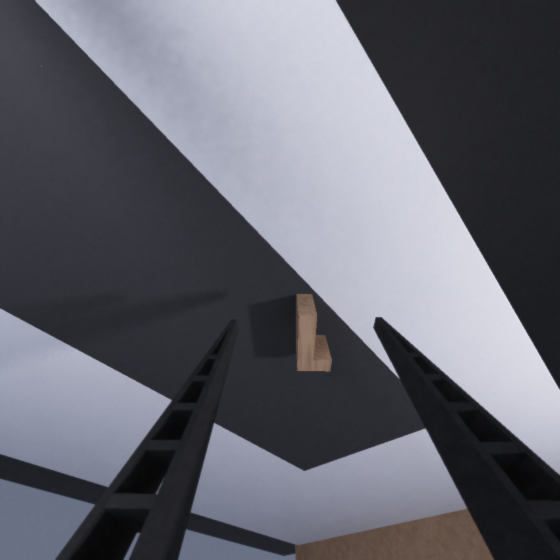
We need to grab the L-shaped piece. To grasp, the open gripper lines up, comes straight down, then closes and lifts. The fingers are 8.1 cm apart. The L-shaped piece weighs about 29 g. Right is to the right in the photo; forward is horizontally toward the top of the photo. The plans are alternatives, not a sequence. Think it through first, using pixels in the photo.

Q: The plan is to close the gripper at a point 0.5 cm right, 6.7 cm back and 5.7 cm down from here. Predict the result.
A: Open fingertips: (260, 338) and (340, 337)
Their height above the table: 2.0 cm
Way in: clear.
The fingers overlap it by 1.5 cm from their tips.
Width at the pads: 1.5 cm
Once gripped, the pads press on it head-on.
Weight: about 29 g
Center of mass: (307, 336), 0.3 cm horizontally from the middle of where it's gripped
The pads can hold that.
Answer: It's held firmly, and lifts cleanly.

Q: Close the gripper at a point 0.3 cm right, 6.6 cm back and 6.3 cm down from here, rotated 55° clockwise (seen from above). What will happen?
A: Open fingertips: (274, 308) and (319, 356)
Their height above the table: 1.4 cm
Way in: a finger hits the L-shaped piece at (326, 371).
Answer: A finger hits the L-shaped piece on the way in.

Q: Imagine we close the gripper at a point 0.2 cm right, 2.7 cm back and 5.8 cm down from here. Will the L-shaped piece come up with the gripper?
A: Open fingertips: (255, 306) and (343, 304)
Their height above the table: 1.9 cm
Way in: clear.
The fingers overlap it by 1.6 cm from their tips.
Width at the pads: 1.5 cm
Once gripped, the pads press on it head-on.
Weight: about 29 g
Center of mass: (307, 336), 4.0 cm horizontally from the middle of where it's gripped
The pads can hold that.
Answer: Yes.
